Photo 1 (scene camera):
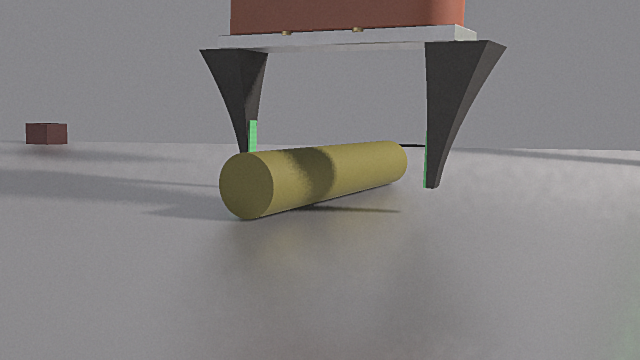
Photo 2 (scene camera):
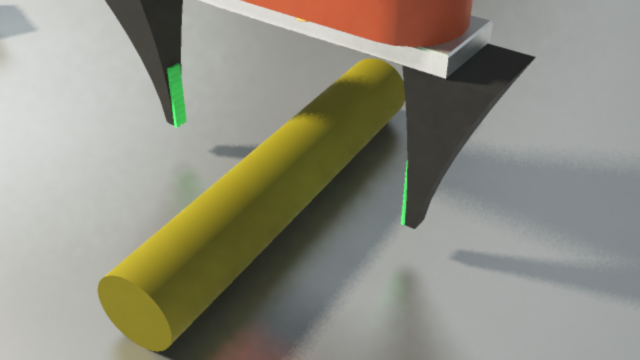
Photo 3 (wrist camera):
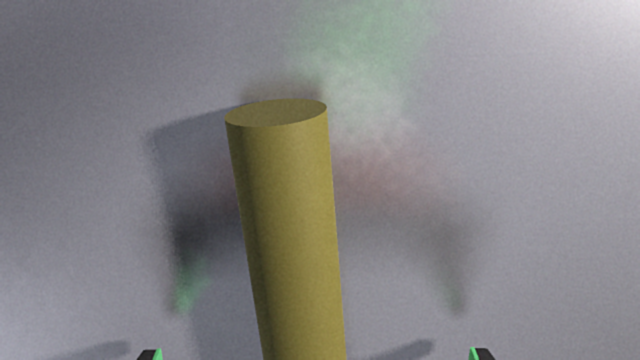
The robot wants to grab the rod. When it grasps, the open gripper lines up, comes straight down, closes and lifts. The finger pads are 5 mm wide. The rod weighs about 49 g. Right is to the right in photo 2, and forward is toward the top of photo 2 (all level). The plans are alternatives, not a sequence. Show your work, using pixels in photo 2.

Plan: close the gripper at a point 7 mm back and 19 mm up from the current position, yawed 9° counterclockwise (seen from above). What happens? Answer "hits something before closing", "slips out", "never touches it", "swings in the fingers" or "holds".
Open fingertips: [158, 95] and [424, 168]
Their height above the table: 29 mm
Way in: clear.
Between the pads: nothing. They close 6 mm short of it.
Answer: never touches it

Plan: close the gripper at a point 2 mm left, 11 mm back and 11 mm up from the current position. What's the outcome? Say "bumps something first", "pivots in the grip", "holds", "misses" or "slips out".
Open fingertips: [168, 113] and [405, 213]
Their height above the table: 21 mm
Way in: clear.
The fingers overlap it by 2 mm from their tips.
They meet a corner or a slope.
That's too steep for friction to hold.
Answer: slips out

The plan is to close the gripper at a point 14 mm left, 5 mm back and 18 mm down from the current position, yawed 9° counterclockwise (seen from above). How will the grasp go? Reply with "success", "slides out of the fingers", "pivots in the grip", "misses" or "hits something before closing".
Open fingertips: [130, 187] and [364, 265]
Their height above the table: -8 mm
Way in: a finger hits the table at [128, 165].
Answer: hits something before closing
